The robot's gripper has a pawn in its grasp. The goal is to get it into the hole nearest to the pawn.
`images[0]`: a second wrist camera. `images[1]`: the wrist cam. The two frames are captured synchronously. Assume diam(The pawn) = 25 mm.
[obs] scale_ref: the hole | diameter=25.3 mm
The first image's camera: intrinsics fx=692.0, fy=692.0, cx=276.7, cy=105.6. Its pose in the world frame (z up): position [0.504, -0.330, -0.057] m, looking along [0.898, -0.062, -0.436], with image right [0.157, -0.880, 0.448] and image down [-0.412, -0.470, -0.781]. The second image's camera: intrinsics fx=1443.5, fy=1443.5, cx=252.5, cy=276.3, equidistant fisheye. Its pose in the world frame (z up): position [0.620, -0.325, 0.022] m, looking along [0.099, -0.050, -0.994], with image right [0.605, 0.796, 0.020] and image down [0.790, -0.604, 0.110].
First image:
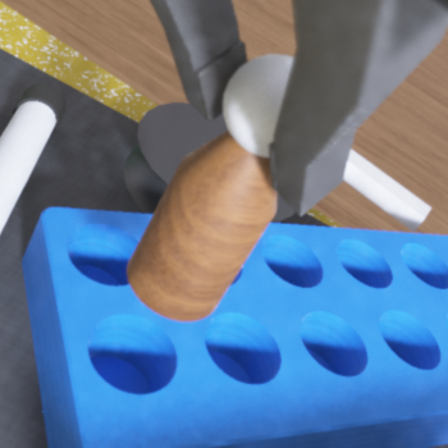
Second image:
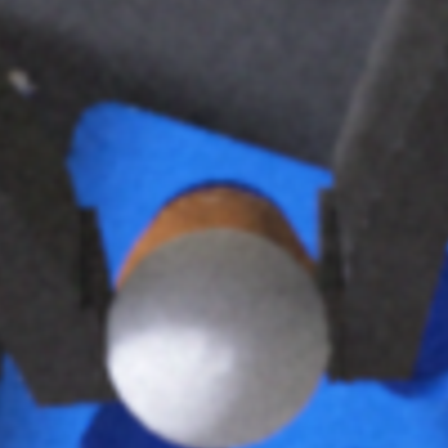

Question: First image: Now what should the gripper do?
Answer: It's lined up and straight, so guide it straight in.
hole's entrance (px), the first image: [133, 352]
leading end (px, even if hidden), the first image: [173, 282]
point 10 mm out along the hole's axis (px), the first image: [147, 328]
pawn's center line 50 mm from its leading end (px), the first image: [260, 131]
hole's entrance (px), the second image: [220, 257]
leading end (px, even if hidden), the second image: [221, 277]
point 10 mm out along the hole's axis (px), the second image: [220, 264]
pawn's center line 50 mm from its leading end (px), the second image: [218, 329]
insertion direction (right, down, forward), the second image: [-0.02, -0.11, 0.99]
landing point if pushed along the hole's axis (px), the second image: [221, 258]
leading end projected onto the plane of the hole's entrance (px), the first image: [133, 352]
